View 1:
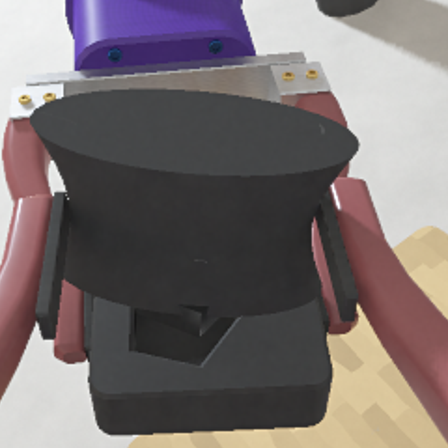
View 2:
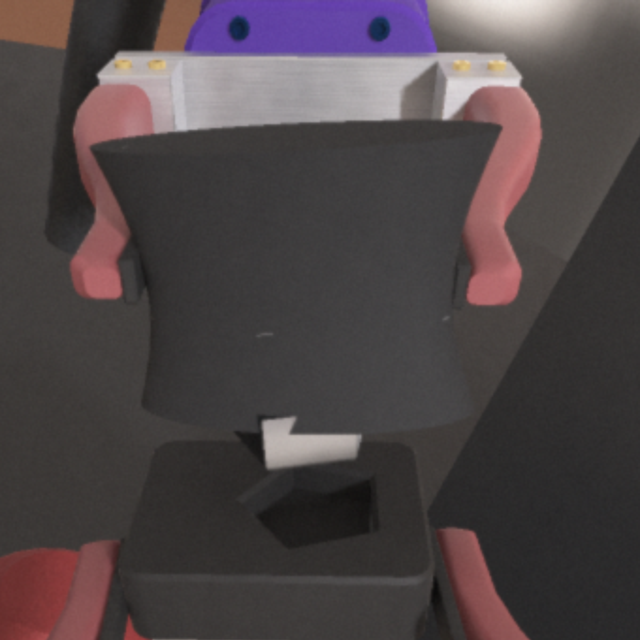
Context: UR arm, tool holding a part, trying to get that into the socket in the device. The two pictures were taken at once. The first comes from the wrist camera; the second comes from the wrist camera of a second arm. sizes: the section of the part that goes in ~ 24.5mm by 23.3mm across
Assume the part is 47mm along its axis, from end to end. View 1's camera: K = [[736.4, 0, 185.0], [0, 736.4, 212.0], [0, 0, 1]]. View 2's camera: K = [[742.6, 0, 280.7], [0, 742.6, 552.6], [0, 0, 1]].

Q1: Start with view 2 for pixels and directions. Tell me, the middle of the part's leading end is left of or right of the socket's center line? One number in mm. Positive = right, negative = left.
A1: -1.8
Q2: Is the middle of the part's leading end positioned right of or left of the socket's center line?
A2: Left
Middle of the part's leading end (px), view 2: (303,437)
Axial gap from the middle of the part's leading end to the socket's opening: 12.3 mm
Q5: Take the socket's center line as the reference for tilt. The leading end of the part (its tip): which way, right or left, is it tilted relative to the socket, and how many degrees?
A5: Right, 3°
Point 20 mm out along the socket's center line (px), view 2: (313,406)
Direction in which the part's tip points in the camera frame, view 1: [-0.02, 0.68, 0.73]
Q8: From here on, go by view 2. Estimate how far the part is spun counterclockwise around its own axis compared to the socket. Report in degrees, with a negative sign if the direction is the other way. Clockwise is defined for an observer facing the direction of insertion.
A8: -8
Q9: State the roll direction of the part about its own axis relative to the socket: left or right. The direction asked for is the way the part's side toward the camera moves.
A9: Left
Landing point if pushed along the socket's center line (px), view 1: (188,326)
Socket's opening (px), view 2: (313,500)
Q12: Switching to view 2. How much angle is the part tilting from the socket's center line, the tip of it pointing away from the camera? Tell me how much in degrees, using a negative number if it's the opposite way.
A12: -4
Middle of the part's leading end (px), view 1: (186,291)
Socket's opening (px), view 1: (179,319)
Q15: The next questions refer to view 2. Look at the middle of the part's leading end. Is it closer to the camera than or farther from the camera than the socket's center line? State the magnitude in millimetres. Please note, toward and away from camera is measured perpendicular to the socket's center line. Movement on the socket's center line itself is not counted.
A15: Farther, 2.2 mm
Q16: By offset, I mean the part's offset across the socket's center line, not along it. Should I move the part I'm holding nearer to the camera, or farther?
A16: I should move it nearer.
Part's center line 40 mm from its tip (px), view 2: (289,193)
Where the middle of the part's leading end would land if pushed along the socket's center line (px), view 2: (303,493)
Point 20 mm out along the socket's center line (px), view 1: (176,261)
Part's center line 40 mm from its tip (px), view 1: (191,160)
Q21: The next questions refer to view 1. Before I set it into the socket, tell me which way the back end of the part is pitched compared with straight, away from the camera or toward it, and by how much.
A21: Toward the camera by 4°
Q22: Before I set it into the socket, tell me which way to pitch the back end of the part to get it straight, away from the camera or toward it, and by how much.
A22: Away from the camera by 4°
